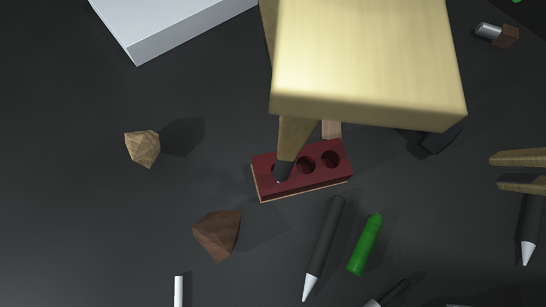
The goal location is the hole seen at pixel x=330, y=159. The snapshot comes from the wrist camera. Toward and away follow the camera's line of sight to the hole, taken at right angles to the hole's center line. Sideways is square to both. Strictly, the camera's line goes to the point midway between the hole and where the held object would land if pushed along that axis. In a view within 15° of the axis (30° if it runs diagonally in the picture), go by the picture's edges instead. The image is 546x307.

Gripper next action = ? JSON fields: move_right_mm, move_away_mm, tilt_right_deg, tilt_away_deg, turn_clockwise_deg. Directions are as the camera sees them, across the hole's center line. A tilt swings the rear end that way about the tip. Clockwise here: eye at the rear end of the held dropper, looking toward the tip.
{"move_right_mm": 25.8, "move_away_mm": 38.1, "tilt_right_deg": 0, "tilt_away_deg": 0, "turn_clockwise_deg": 0}
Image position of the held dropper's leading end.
(278, 181)
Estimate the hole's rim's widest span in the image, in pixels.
20 px
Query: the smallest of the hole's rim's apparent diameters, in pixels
17 px
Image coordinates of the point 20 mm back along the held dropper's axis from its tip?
(281, 173)
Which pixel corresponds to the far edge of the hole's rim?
(334, 151)
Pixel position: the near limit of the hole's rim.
(326, 167)
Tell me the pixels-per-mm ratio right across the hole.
1.3
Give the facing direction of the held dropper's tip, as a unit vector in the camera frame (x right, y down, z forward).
[-0.07, 0.37, 0.93]
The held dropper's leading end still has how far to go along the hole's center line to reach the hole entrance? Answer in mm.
1.2 mm
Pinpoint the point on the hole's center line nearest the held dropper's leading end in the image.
(330, 158)
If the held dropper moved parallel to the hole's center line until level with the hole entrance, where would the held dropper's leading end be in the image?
(278, 182)
